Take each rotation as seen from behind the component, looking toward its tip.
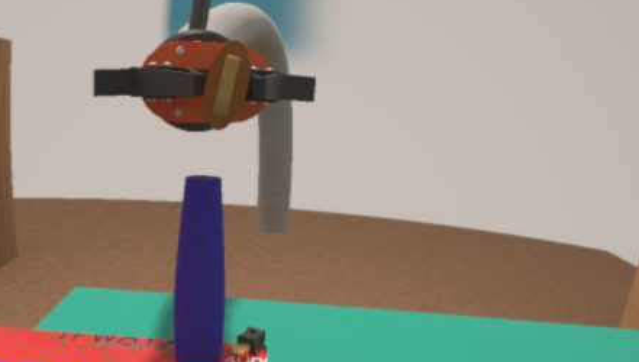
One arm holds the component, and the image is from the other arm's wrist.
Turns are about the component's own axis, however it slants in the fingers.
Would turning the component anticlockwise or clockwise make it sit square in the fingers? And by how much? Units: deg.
clockwise, 10°
